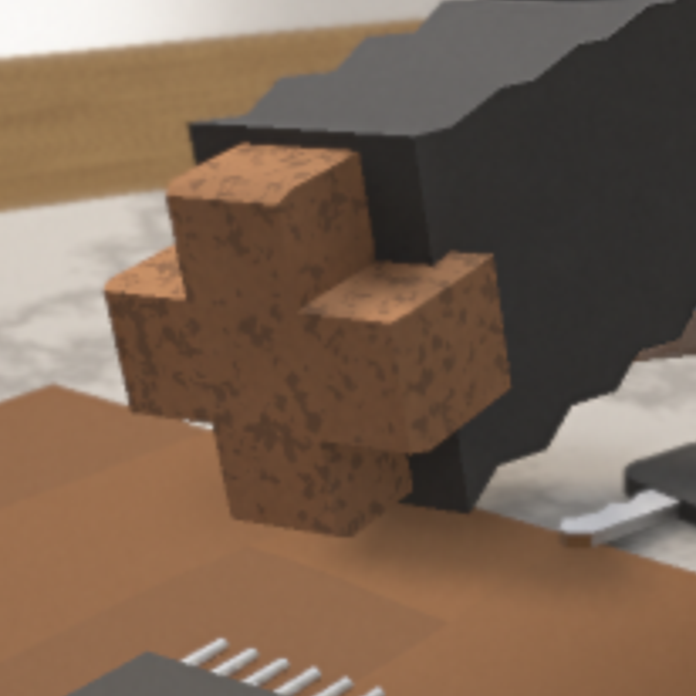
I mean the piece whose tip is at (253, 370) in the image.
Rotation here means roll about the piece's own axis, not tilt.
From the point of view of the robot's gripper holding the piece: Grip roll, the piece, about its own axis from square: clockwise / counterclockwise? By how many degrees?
counterclockwise, 19°

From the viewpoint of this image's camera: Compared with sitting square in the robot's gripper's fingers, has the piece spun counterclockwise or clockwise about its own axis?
clockwise
